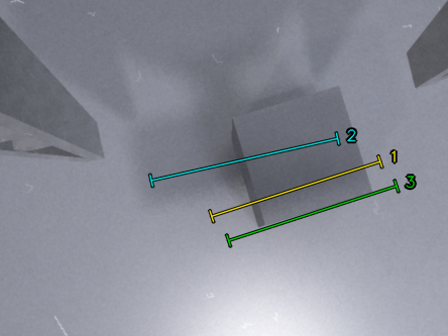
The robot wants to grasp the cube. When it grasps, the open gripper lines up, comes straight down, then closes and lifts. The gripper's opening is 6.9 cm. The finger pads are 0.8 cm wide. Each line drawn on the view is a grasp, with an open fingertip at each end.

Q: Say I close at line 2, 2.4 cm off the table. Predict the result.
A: A finger hits the cube on the way in.
